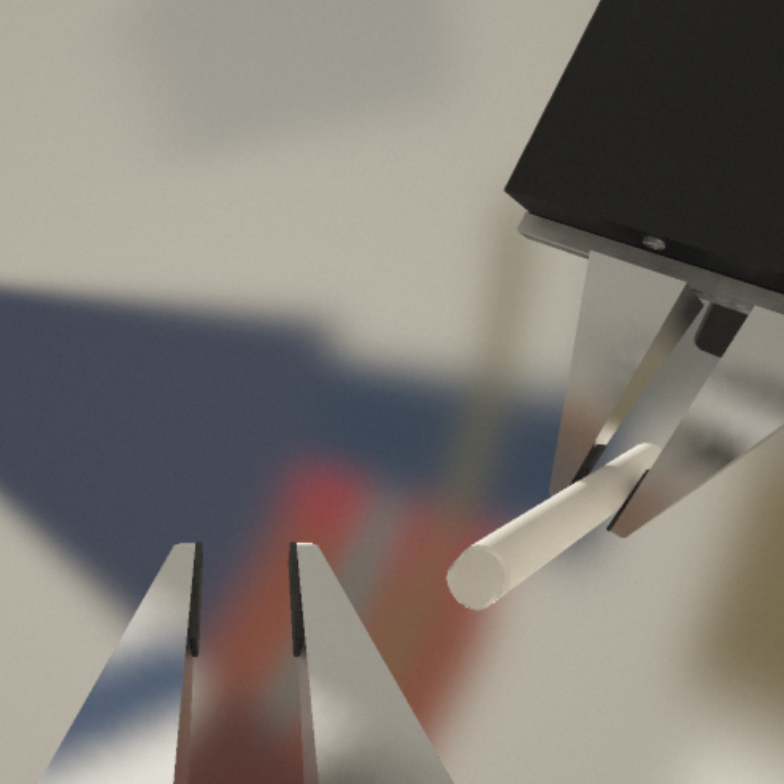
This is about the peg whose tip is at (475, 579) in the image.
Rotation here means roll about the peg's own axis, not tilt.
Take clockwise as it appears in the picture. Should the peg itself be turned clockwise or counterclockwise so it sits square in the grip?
counterclockwise
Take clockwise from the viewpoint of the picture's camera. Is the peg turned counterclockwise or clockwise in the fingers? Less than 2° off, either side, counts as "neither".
clockwise
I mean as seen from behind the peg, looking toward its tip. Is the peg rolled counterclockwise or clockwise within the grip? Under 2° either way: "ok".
counterclockwise
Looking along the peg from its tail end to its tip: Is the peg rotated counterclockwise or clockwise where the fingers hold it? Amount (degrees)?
counterclockwise, 13°
